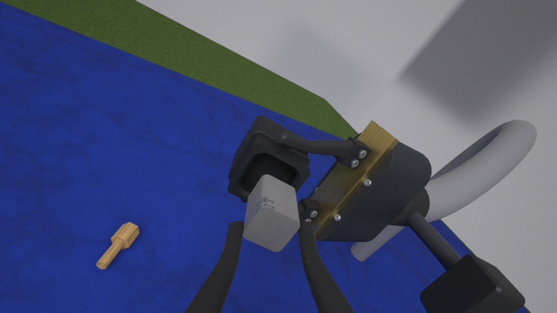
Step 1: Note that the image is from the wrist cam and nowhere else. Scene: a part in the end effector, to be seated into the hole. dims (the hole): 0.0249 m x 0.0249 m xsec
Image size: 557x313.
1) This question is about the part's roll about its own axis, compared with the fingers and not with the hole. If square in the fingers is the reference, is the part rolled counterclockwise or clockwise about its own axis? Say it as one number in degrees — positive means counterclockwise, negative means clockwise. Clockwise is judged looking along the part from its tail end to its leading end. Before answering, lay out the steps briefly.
Across its leading end, its midline runs from (254, 186) to (287, 203)
Square in the fingers, that would run from (252, 195) to (290, 195)
So it's rolled about 30° clockwise
Answer: -30

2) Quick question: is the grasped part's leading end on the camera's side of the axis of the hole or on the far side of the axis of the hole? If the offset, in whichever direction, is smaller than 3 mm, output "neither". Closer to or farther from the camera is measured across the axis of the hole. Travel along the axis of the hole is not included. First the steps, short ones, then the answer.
Leading end at (271, 195), hole at (268, 181)
Gap along the axis ≈ 2.8 mm
Pushed straight in, it lands at (271, 192)
Its miss has a component of 10.5 px away from the camera
Scale that way ≈ 1.57 px/mm
Offset = 10.5 / 1.57 = 6.7 mm
Answer: far side
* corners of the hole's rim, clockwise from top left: (259, 152), (300, 174), (276, 207), (236, 188)
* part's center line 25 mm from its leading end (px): (271, 225)
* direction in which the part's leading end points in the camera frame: [-0.02, -0.43, 0.90]
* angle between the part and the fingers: 0°
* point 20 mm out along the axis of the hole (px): (267, 203)
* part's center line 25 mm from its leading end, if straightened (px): (271, 226)
